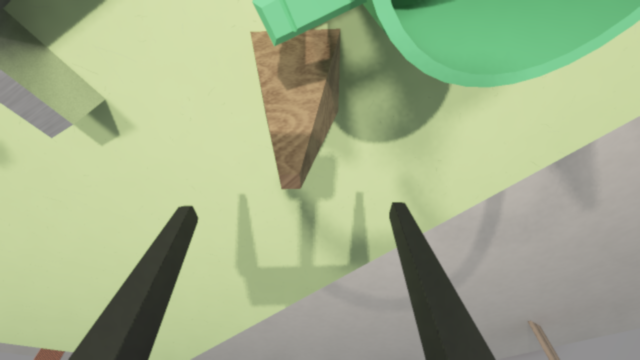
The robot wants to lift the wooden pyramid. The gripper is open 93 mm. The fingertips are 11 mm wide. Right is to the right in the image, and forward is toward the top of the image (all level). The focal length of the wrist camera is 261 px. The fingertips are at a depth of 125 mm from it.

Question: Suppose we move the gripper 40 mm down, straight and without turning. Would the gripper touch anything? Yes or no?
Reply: No

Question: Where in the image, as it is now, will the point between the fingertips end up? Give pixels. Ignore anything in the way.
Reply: (296, 157)

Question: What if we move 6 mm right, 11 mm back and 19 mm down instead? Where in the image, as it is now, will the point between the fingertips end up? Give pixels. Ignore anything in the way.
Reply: (306, 195)

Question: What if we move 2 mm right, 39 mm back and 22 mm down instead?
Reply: (302, 222)

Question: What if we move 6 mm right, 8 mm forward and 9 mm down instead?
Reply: (306, 183)

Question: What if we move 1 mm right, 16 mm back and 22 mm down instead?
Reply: (299, 198)
